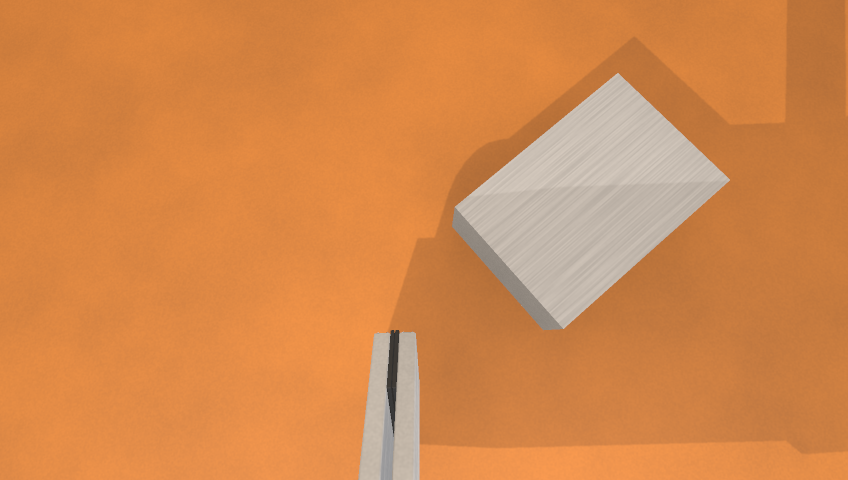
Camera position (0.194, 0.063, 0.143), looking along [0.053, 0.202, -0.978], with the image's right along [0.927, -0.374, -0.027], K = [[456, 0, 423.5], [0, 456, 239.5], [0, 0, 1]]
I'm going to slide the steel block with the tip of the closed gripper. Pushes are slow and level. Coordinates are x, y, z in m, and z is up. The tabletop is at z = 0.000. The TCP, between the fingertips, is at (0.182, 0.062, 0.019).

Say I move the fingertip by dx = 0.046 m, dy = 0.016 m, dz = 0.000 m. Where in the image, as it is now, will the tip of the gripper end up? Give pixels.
(531, 238)

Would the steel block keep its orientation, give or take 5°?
Yes

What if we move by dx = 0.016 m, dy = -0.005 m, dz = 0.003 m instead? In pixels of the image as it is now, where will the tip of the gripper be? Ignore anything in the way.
(459, 352)

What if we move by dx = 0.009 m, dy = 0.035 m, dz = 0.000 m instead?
(383, 226)

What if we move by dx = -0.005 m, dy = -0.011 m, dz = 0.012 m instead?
(392, 413)

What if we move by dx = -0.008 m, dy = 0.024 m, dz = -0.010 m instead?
(345, 289)

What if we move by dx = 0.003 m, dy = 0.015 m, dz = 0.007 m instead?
(386, 297)

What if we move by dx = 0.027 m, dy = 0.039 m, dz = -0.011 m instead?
(435, 202)
